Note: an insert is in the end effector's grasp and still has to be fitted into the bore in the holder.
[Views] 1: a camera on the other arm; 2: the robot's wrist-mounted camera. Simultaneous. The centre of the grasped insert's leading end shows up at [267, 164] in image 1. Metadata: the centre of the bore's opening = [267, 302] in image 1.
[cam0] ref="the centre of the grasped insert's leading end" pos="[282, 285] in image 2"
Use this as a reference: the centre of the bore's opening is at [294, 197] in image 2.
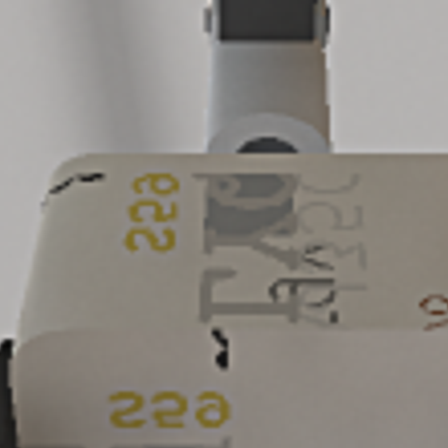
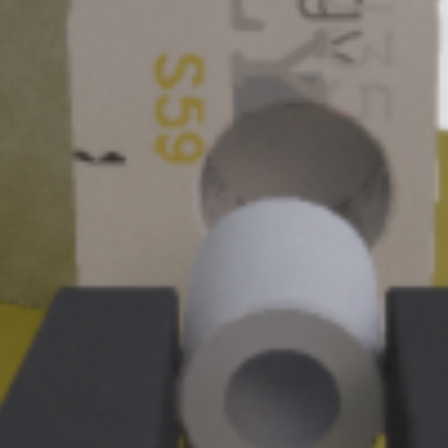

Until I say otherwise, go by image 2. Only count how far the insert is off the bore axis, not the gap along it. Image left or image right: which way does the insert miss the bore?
Image left
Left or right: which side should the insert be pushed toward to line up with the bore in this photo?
right
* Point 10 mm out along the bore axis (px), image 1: [268, 240]
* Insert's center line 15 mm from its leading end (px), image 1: [267, 91]
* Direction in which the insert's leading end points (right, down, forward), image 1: [0.00, 0.50, -0.87]
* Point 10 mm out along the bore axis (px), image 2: [295, 234]
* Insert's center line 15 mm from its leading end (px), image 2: [282, 361]
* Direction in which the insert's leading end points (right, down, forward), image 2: [0.00, -0.32, 0.95]
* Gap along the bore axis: 22.4 mm
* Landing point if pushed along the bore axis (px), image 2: [282, 196]
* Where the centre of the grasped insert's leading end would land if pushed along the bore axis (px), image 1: [267, 294]
